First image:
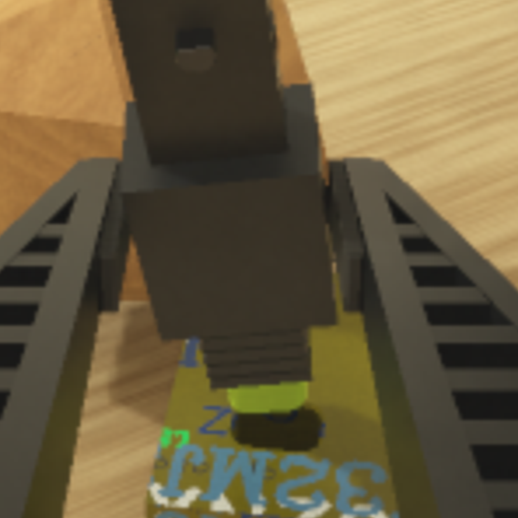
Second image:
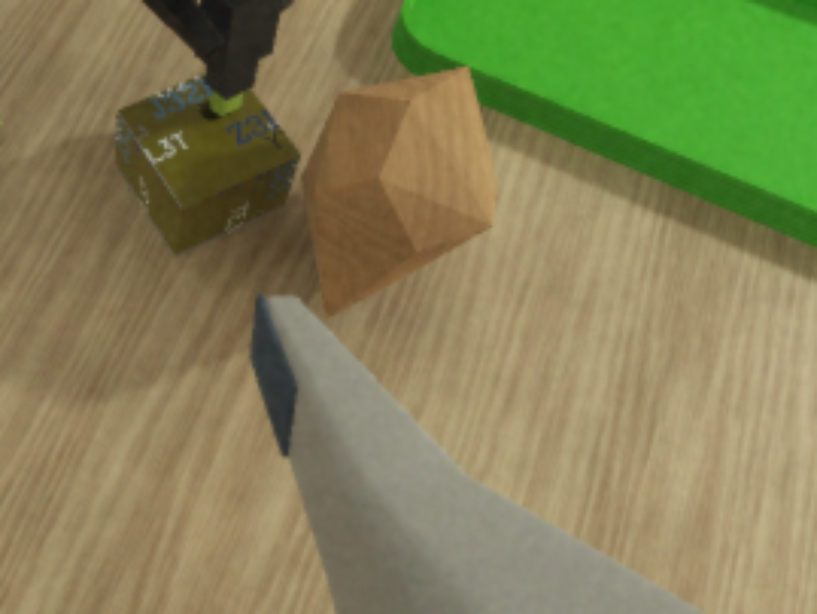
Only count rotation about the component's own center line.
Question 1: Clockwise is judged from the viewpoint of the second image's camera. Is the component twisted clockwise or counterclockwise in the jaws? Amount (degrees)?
0 degrees
